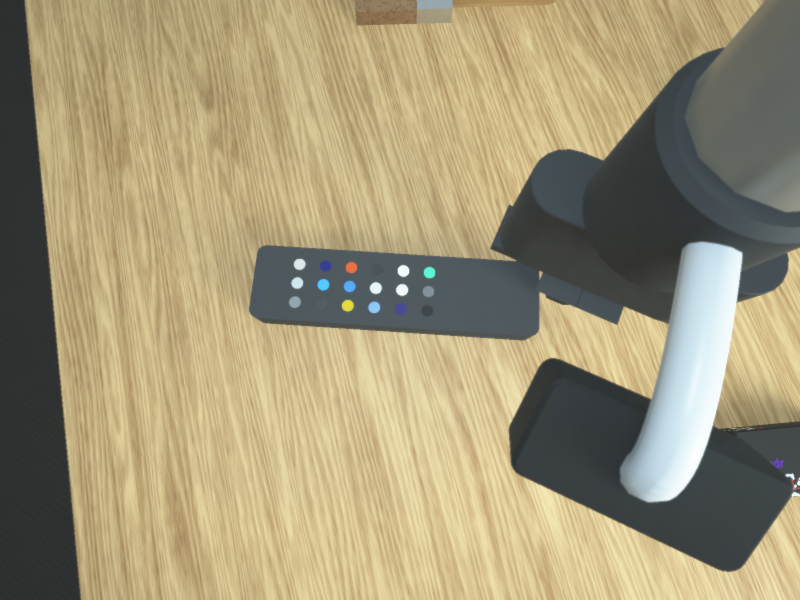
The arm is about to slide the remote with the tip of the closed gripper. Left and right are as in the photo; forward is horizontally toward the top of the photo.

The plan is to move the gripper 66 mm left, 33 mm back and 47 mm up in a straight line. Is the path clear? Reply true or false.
true
